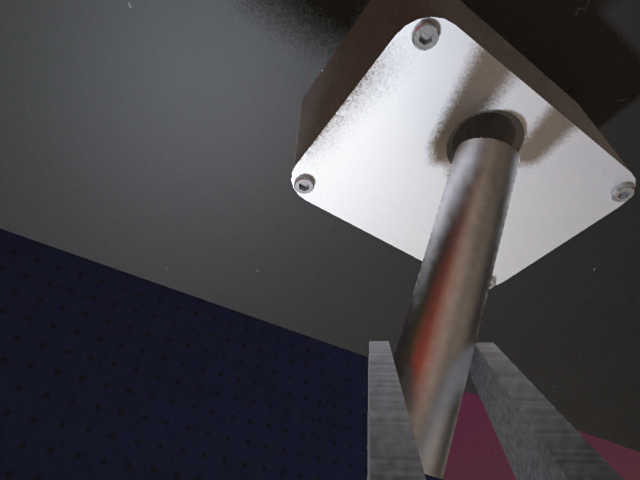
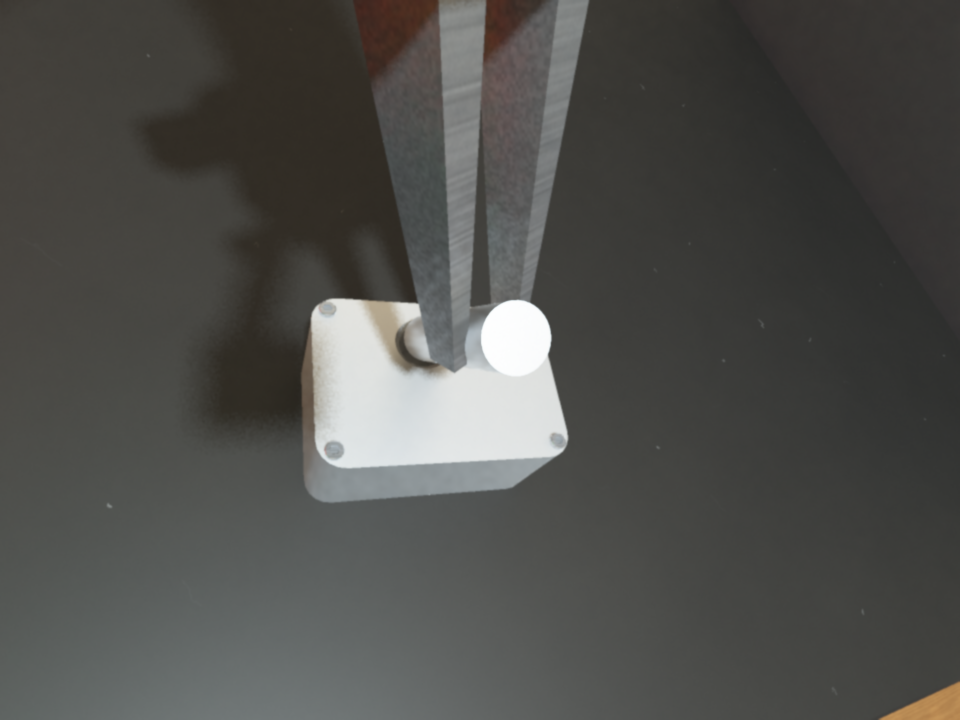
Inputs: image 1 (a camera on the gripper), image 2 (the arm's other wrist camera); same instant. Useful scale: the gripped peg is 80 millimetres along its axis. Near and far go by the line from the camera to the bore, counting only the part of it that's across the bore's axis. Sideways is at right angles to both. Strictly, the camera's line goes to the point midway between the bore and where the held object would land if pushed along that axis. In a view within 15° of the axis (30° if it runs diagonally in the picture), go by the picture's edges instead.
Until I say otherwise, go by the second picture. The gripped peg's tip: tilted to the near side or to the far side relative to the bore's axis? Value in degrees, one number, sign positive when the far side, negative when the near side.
28

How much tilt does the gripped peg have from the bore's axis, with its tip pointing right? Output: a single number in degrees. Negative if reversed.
-13

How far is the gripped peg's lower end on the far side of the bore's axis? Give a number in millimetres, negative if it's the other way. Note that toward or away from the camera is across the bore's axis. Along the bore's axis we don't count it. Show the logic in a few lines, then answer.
The second picture: tip at (427, 337), bore at (423, 343)
The first picture: tip at (486, 157), bore at (484, 143)
Let g be the gap along the axis, d the offset away from the second picture's camera, and s the offset to the right in the second picture
s ≈ 0.3 mm
In the second picture it looks 2.5 mm out along the axis: 0.56 g + 0.83 d = 2.5
In the first picture it looks -0.8 mm across the axis (right is positive): 0.99 d - 0.12 s = -0.8
Solving: g = 5.6 mm, d = -0.8 mm
Final answer: -0.8

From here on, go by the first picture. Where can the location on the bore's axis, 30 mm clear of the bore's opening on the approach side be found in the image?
(514, 215)

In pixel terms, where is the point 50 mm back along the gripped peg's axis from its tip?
(439, 332)

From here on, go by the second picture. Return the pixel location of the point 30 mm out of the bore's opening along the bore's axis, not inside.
(447, 297)

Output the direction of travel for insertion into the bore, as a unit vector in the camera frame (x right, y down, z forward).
[-0.35, 0.47, 0.81]

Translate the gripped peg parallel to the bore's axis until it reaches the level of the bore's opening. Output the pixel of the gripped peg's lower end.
(422, 345)

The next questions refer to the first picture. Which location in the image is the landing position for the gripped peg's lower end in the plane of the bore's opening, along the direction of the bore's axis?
(482, 145)

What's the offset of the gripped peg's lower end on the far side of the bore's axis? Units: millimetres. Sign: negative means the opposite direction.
0.2

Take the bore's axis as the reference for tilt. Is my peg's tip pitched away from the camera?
No.
